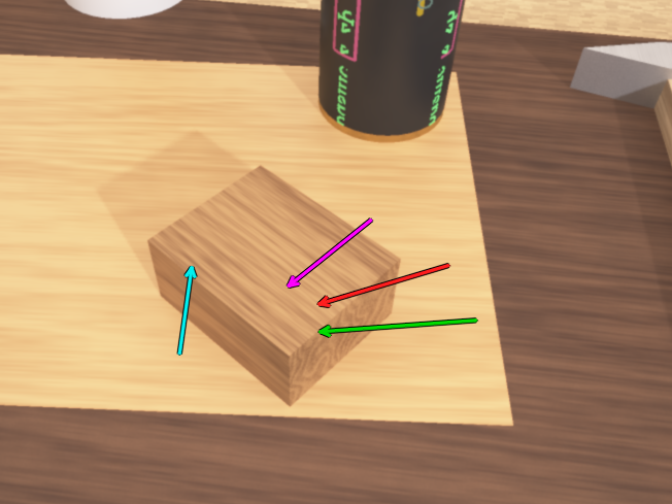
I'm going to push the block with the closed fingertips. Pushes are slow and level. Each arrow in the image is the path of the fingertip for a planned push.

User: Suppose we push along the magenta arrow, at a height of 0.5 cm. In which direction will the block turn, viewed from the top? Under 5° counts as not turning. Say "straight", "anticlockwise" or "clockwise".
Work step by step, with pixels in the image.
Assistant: The push goes from [370, 220] to [289, 285].
In the image, it goes mostly left.
The center of mass is at [274, 278]. Projected to the push's height, it's at [275, 297].
The push's line passes through the center of mass.
Pushing left, through the center of mass, slides it with almost no turn.
Answer: straight
